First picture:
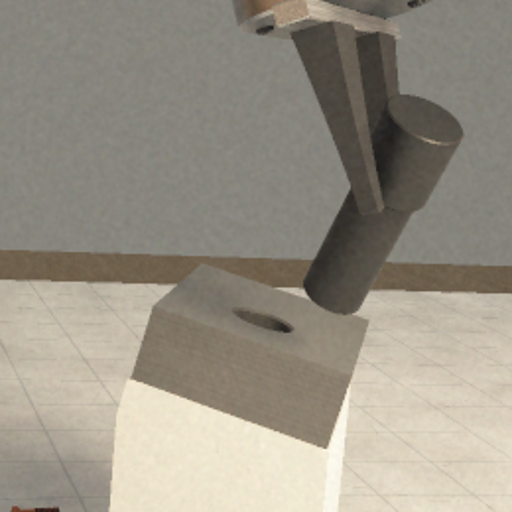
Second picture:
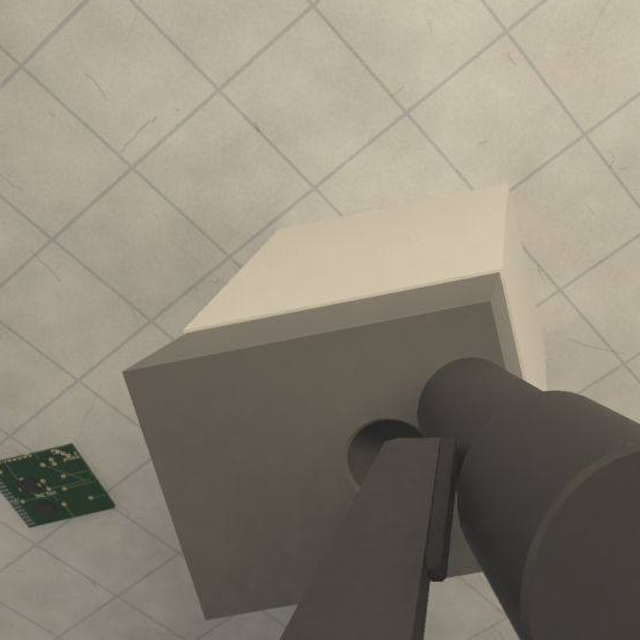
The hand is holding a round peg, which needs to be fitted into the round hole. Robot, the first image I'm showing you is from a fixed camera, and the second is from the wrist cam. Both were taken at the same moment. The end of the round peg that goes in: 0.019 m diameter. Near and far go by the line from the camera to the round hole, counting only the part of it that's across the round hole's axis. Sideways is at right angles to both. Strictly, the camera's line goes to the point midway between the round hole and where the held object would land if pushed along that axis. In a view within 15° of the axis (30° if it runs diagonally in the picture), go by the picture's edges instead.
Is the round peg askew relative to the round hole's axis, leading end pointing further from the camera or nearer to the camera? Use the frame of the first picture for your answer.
Further
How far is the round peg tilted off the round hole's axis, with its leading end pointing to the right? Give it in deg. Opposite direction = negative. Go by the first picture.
-7
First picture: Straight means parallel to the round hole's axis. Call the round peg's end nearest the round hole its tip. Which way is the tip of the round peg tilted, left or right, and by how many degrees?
Left, 7 degrees
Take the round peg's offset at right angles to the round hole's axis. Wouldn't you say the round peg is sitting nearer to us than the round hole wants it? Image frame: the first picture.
Yes
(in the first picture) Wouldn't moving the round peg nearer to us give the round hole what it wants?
No
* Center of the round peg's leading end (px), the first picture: [332, 292]
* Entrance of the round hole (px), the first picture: [263, 319]
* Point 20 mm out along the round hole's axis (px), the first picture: [281, 262]
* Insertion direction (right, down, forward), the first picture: [-0.28, 0.94, 0.21]
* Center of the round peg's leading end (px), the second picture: [468, 408]
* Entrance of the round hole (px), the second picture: [389, 462]
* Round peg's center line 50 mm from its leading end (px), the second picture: [573, 509]
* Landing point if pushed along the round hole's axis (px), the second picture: [480, 363]
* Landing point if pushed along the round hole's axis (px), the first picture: [310, 356]
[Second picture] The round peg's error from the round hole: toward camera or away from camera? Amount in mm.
Toward camera, 30.0 mm.
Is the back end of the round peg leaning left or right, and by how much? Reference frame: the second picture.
Right, 15°
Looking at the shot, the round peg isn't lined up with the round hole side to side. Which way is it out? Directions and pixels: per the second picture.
Right
